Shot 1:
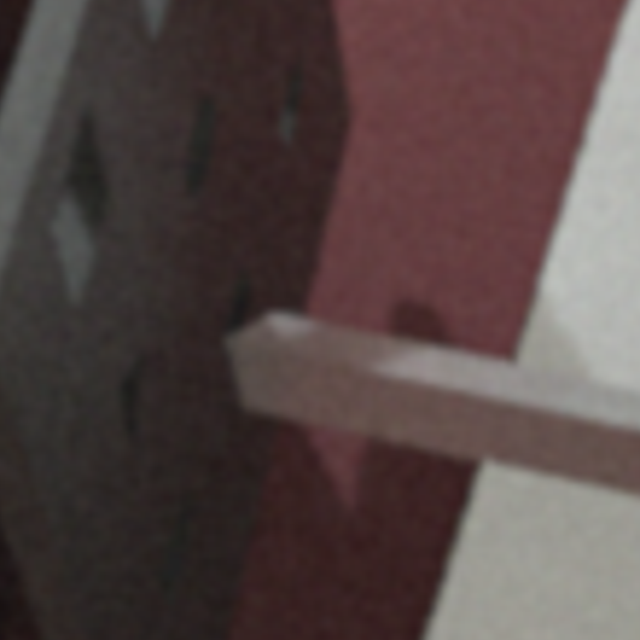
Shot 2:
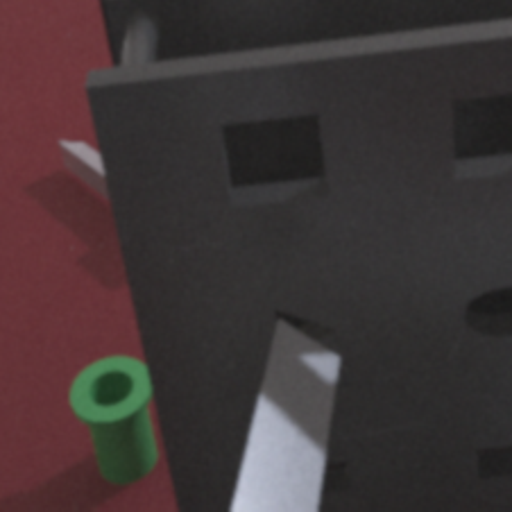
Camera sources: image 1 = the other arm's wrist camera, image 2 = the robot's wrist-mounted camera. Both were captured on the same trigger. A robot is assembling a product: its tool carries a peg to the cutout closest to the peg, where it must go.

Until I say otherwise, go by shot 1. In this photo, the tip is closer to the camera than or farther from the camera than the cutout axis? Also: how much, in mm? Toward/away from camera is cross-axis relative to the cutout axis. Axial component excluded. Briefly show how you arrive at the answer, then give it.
Shot 1: tip at [243, 352], cutout at [132, 393]
Shot 2: tip at [298, 348], cutout at [297, 333]
Let g be the gap along the axis, d the offset away from shot 1's camera, and s the offset downward in shot 1
s ≈ -5.3 mm
In shot 1 it looks 10.5 mm out along the axis: 0.97 g + 0.25 d = 10.5
In shot 2 it looks -0.1 mm across the axis (right is positive): 0.56 d - 0.83 s = -0.1
Solving: g = 12.9 mm, d = -8.0 mm
Answer: 8.0 mm closer

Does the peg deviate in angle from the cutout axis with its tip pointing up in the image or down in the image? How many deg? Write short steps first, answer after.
Tip at [243, 352]
30 mm back along its center line: [518, 412]
If it were straight, that would be at [537, 382]
The difference has a component of 31.9 px down in the image
At about 10.24 px/mm, that's 31.9 / 10.24 = 3.1 mm
Its back end leans asin(3.1 / 30) = 6° that way, so its tip points up in the image
Answer: 6 deg up

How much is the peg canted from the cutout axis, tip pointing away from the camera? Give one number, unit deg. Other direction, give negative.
12

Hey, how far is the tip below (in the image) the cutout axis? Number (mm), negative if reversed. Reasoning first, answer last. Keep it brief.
Tip at [243, 352], cutout at [132, 393]
Gap along the axis ≈ 12.9 mm
Pushed straight in, it lands at [118, 339]
Its miss has a component of 51.9 px up in the image
Scale that way ≈ 9.84 px/mm
Offset = 51.9 / 9.84 = 5.3 mm
Answer: -5.3

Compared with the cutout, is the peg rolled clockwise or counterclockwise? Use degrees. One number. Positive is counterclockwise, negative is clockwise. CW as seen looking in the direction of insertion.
-8

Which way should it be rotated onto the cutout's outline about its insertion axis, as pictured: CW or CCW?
CCW

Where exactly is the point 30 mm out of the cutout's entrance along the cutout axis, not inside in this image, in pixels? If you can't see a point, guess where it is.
[417, 423]

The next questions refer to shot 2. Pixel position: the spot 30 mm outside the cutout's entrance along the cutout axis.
[314, 502]

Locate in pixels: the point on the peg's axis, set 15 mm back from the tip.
[282, 426]

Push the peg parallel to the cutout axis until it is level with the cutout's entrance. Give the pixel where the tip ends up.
[292, 285]

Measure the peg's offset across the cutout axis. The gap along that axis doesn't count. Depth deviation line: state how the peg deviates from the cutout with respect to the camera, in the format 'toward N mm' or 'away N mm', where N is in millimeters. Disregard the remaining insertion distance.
toward 9.6 mm

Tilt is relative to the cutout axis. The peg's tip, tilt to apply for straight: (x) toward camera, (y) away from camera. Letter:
x

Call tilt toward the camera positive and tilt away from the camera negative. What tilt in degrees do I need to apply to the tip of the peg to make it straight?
+6°
